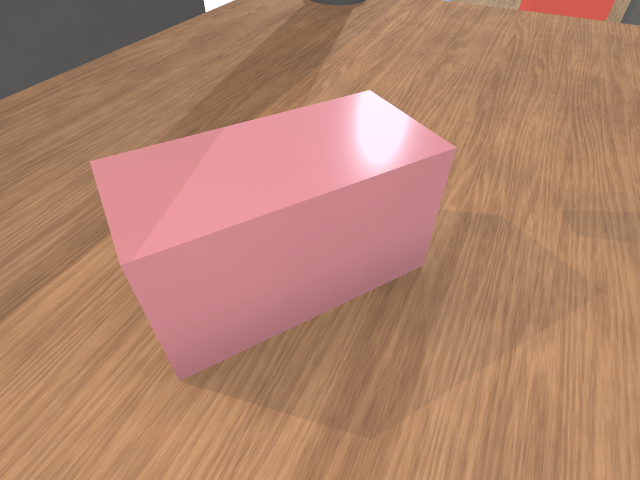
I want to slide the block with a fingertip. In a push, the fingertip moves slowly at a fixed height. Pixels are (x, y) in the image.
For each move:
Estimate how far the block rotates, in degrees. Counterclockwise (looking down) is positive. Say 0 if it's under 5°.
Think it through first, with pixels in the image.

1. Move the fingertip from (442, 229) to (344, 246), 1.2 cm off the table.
Center of mass: (283, 221)
Looking along the push, its line passes 0.1 cm right of the center of mass.
That leaves almost no lever to turn it.
Answer: 0
